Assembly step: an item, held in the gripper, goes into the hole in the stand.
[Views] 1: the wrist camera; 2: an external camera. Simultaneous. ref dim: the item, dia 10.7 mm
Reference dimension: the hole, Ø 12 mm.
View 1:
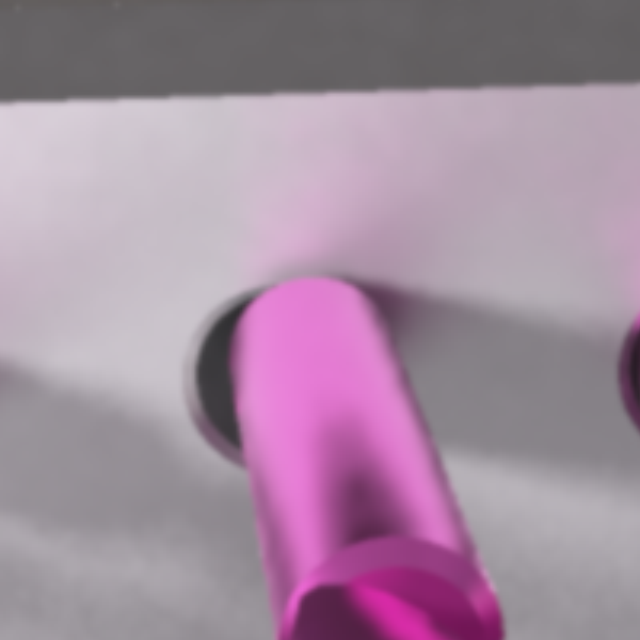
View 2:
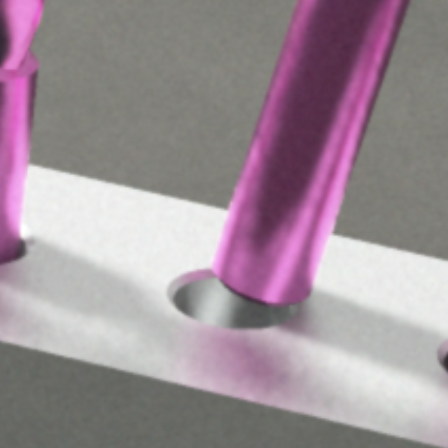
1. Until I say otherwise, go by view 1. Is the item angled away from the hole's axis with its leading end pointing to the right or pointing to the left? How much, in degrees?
Left, 8 degrees

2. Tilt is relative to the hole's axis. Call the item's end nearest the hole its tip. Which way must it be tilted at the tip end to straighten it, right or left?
right

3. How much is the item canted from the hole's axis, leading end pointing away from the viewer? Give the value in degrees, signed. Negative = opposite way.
5

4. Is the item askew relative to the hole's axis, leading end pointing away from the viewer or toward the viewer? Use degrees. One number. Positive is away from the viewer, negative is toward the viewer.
5

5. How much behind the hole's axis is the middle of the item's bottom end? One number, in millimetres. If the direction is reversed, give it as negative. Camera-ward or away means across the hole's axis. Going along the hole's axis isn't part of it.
-2.8

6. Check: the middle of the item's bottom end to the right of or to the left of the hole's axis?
Right

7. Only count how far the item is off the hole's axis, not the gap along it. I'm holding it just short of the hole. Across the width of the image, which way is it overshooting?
To the right.
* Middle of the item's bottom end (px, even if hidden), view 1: (311, 352)
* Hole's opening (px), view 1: (284, 383)
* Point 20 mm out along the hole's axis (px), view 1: (253, 507)
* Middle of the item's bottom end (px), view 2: (258, 285)
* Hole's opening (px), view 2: (232, 298)
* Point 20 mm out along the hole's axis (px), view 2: (255, 121)
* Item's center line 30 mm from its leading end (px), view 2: (344, 26)
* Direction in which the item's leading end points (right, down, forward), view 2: [-0.26, 0.85, 0.46]
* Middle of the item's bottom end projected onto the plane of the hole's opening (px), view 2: (257, 293)
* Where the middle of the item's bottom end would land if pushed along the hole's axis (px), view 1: (312, 348)

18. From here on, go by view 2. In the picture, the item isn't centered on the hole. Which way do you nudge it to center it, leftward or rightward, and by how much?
Leftward, 2.4 mm

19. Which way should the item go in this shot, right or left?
It should go left.
